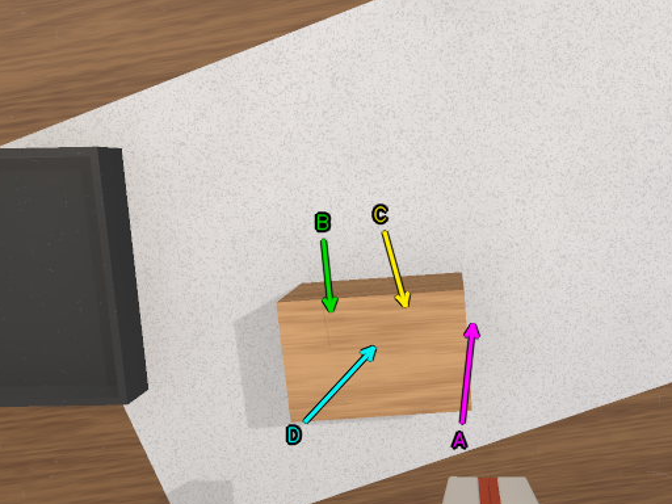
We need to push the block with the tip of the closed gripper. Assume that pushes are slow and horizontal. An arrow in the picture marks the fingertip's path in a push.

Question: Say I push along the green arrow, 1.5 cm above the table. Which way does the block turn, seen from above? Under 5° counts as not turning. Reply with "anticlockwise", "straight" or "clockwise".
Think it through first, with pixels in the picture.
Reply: The push goes from (323, 240) to (330, 309).
In the picture, it goes mostly down.
The center of mass is at (381, 342). Projected to the push's height, it's at (383, 337).
The push's line passes left of the center of mass.
Pushing down, left of the center of mass, turns it counterclockwise.
Answer: anticlockwise
